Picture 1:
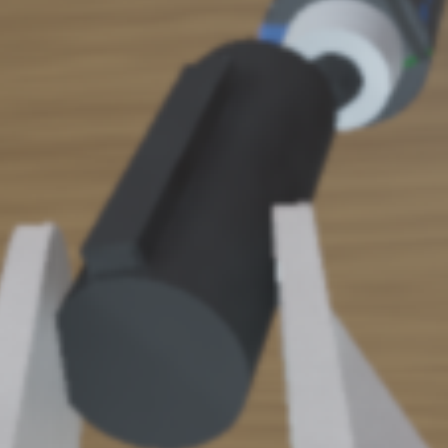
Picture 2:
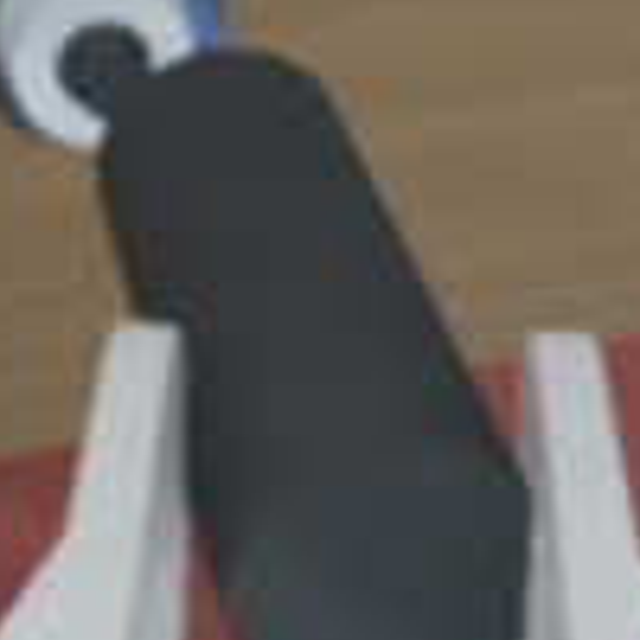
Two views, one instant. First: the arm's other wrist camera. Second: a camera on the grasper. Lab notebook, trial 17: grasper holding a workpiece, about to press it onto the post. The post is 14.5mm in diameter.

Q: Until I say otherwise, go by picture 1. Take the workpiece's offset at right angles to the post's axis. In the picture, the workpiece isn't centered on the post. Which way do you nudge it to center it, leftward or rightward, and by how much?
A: Rightward, 6.5 mm
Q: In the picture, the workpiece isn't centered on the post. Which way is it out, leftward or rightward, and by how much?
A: Leftward, 6.5 mm
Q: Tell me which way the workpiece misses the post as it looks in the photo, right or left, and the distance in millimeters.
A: Left, 6.5 millimeters
